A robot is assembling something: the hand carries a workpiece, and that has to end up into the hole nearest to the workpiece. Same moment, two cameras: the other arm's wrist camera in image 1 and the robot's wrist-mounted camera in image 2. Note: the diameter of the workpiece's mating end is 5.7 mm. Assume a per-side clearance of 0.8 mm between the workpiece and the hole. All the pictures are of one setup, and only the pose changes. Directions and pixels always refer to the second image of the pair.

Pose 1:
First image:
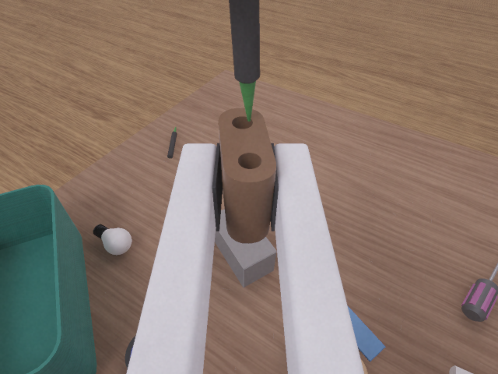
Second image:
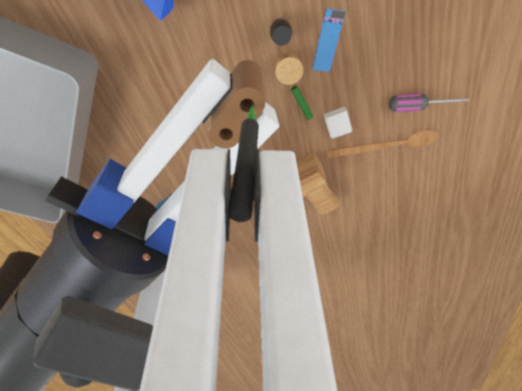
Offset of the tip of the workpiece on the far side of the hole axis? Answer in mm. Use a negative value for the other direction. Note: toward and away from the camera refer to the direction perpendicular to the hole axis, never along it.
0.8
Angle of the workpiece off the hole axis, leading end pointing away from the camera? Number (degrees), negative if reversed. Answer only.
0
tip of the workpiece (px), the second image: (252,107)
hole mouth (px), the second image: (247,105)

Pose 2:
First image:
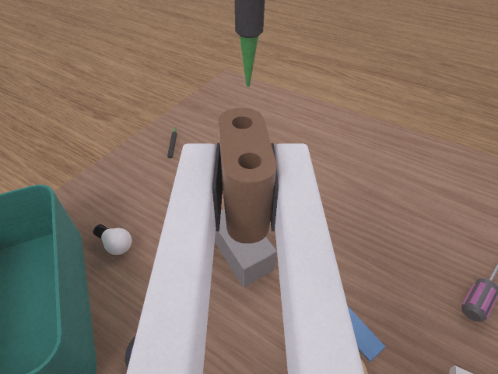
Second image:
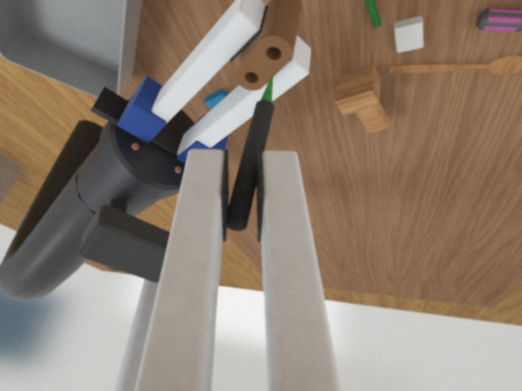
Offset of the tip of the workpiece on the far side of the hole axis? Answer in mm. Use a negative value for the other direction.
0.3
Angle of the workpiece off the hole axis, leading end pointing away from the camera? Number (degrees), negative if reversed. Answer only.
0
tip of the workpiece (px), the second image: (272,76)
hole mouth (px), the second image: (273,53)

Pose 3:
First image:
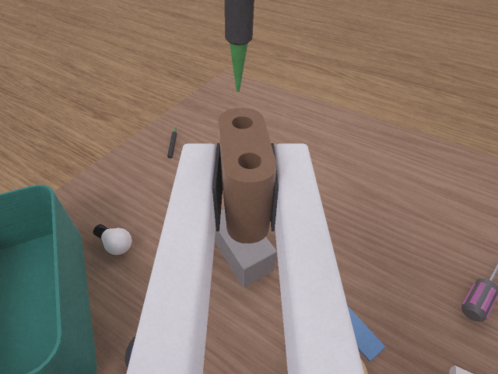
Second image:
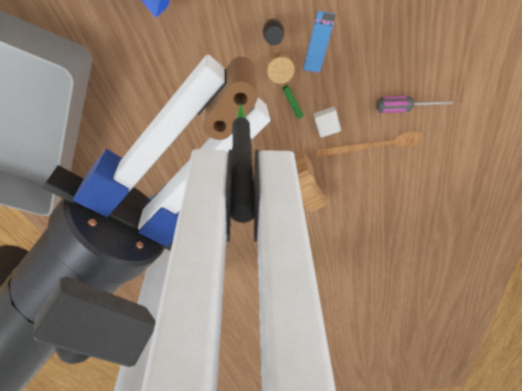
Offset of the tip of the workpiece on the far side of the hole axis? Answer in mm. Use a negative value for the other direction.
-2.5
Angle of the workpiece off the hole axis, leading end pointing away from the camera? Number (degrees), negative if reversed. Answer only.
-1
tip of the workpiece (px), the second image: (240,105)
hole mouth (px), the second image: (240,99)
